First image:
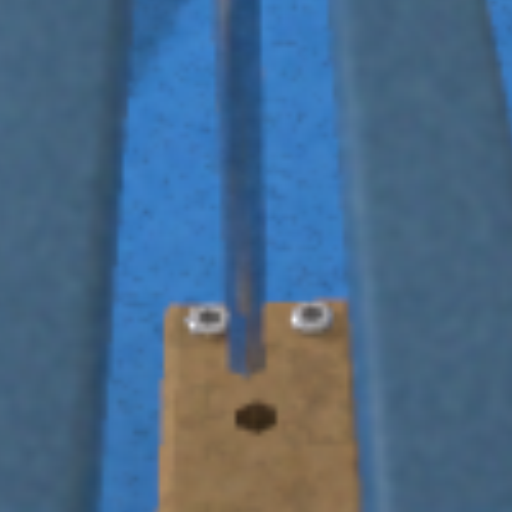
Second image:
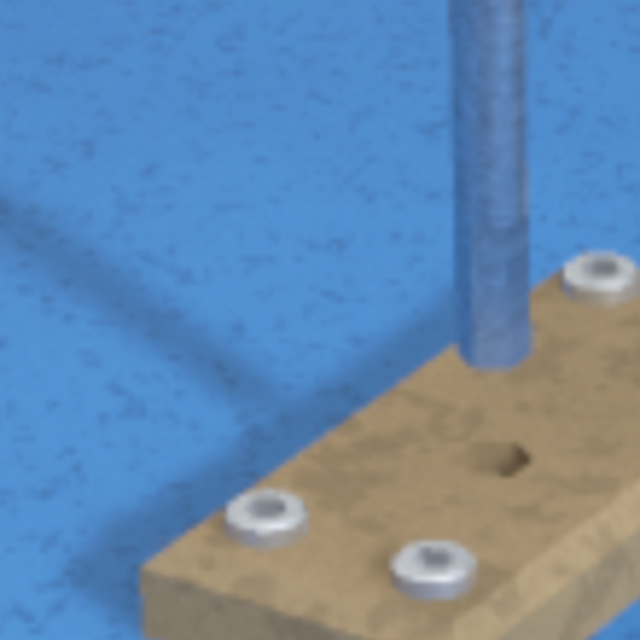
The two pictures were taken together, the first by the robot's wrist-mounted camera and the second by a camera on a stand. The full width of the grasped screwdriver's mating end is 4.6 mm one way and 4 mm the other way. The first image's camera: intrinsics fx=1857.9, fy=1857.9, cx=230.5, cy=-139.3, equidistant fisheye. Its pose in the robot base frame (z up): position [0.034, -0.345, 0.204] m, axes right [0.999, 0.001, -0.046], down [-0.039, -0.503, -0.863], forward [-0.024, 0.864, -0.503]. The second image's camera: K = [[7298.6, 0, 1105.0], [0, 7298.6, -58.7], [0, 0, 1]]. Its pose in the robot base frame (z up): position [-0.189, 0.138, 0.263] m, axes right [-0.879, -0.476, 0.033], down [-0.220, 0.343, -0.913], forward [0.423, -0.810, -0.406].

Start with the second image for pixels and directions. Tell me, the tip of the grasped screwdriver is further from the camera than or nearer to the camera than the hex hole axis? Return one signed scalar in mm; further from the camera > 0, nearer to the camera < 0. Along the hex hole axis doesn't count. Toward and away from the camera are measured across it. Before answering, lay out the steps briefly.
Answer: The second image: tip at (494, 358), hex hole at (493, 458)
The first image: tip at (247, 364), hex hole at (256, 417)
Let g be the gap along the axis, d the offset away from the second image's camera, and s the offset to the right in the second image
s ≈ 0.1 mm
In the second image it looks 6.2 mm out along the axis: 0.88 g + 0.47 d = 6.2
In the first image it looks 5.9 mm out along the axis: 0.68 g - 0.63 d - 0.38 s = 5.9
Solving: g = 7.7 mm, d = -1.2 mm
So: -1.2
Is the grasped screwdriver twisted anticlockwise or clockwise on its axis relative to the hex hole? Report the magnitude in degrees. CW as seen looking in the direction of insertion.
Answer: Can't tell exactly from this view: probably between 6 degrees clockwise and 31 degrees anticlockwise. A closer look or another angle would help.
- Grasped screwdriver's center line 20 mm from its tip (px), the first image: (243, 230)
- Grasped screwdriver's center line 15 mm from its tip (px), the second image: (489, 137)
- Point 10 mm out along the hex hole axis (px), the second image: (492, 315)
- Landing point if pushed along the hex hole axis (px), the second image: (494, 467)
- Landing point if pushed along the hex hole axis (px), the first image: (249, 411)
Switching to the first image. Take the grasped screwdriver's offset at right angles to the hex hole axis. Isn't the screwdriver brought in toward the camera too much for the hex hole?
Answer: No
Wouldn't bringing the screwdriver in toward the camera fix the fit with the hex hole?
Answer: Yes
